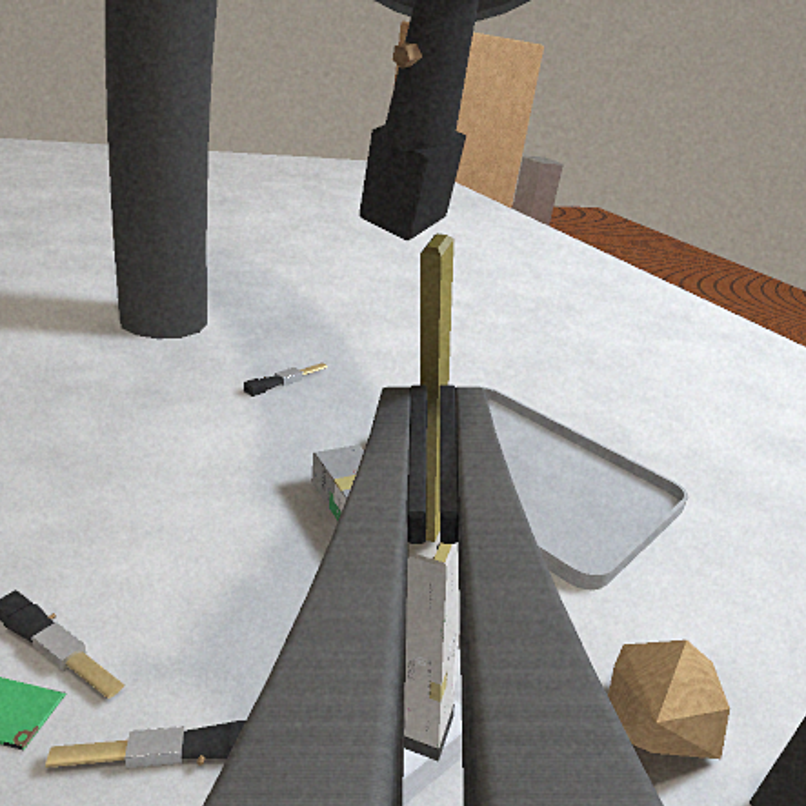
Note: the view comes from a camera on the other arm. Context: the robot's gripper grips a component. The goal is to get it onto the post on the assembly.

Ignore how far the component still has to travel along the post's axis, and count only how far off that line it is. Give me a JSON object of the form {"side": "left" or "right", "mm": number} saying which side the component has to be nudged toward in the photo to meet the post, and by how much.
{"side": "right", "mm": 5}
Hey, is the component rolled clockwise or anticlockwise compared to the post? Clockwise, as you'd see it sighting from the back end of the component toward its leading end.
clockwise
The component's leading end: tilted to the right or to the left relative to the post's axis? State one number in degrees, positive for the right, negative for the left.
-12
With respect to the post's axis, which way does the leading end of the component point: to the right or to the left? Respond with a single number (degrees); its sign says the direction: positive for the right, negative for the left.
-12
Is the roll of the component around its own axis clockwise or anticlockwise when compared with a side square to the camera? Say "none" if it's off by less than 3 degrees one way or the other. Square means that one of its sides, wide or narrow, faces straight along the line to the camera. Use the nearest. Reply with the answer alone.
clockwise
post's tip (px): (437, 240)
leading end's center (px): (403, 217)
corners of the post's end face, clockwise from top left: (437, 233), (447, 235), (438, 248), (427, 246)
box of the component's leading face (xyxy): [356, 194, 447, 243]
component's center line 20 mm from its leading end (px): (437, 53)
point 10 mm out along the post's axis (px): (439, 166)
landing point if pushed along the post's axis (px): (403, 241)
